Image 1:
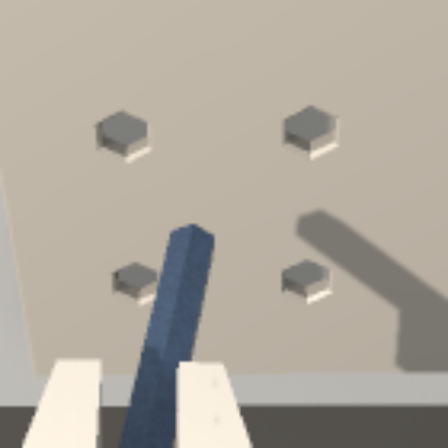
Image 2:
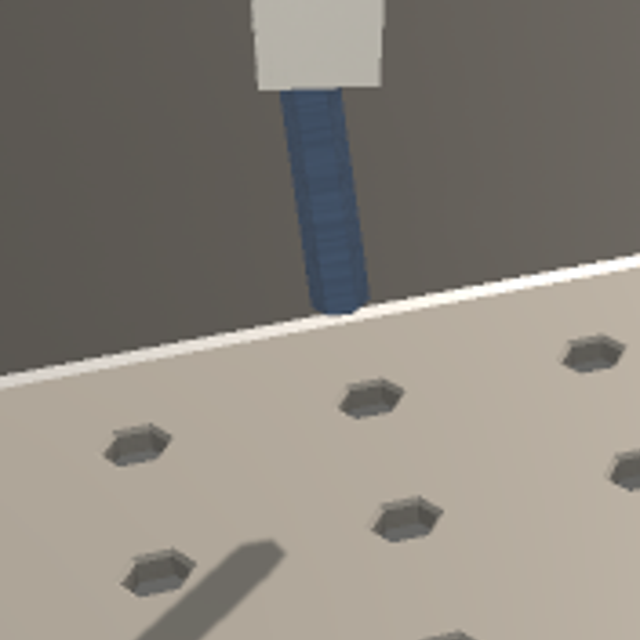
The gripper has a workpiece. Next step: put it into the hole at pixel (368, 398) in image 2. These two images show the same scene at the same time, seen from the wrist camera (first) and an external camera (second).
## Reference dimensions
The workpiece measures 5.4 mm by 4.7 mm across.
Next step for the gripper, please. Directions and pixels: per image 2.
Tilt the workpiece's back end 6° nearer to the camera, pivoting on its tip. Roll it 5° anticlockwise, as seen from its back end. Move the workpiece 1.4 mm to the right and 8.5 mm further from the camera. Then slide it straight in.
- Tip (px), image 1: (192, 240)
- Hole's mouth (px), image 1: (124, 137)
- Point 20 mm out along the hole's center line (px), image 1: (111, 249)
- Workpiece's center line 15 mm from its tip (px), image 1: (171, 336)
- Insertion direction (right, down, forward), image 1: [0.06, -0.73, 0.68]
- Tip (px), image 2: (341, 306)
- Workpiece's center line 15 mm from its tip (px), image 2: (320, 161)
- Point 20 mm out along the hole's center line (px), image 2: (346, 226)
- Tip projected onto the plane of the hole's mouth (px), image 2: (360, 448)
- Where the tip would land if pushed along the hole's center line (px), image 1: (197, 150)
